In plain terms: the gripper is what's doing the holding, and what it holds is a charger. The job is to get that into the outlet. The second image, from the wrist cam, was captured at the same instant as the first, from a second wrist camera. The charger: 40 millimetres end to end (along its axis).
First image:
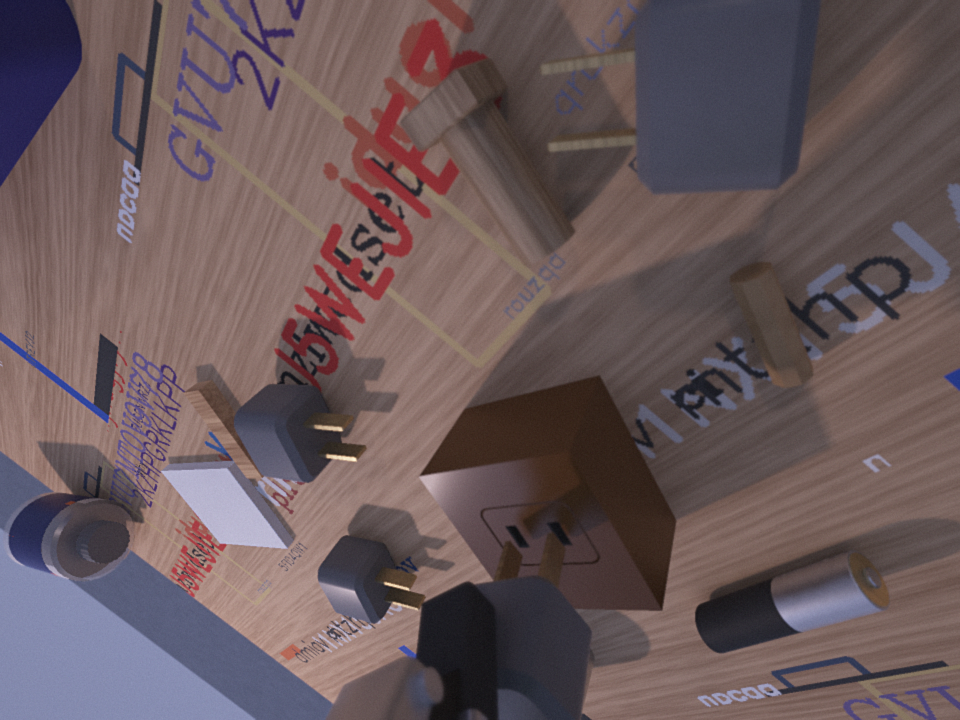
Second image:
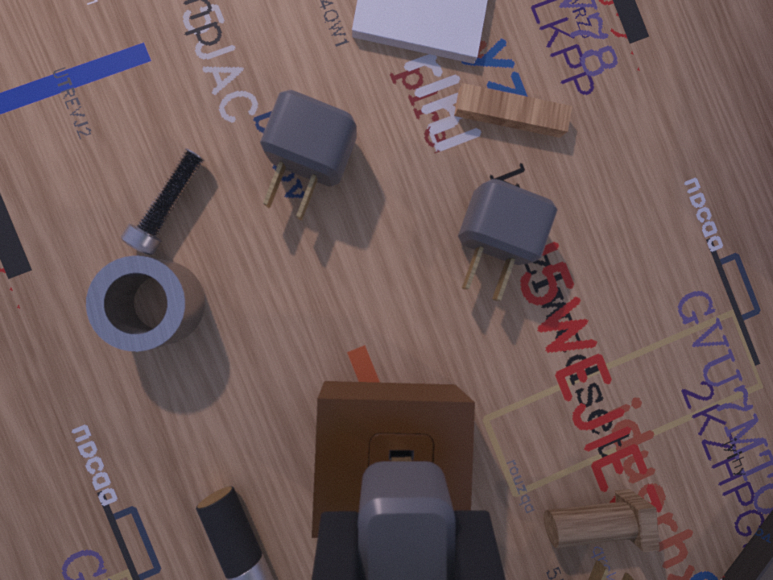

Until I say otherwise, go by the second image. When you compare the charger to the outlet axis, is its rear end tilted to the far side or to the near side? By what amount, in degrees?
4° to the far side
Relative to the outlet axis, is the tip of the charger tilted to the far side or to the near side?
near side
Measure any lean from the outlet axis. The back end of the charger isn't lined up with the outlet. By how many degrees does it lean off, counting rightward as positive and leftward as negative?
-5°
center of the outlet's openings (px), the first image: (538, 535)
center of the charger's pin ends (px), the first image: (535, 543)
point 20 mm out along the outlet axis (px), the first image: (511, 604)
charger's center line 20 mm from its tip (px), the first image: (516, 617)
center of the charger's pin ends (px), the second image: (401, 477)
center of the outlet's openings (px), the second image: (400, 474)
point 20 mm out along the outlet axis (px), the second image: (407, 502)
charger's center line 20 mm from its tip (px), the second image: (403, 513)
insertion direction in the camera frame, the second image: [-0.06, 0.01, 1.00]
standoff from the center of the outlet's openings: 2.6 mm
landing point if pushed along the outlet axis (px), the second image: (400, 474)
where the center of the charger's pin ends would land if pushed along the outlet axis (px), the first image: (538, 535)
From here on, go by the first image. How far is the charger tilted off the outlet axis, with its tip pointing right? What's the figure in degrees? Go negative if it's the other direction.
-6
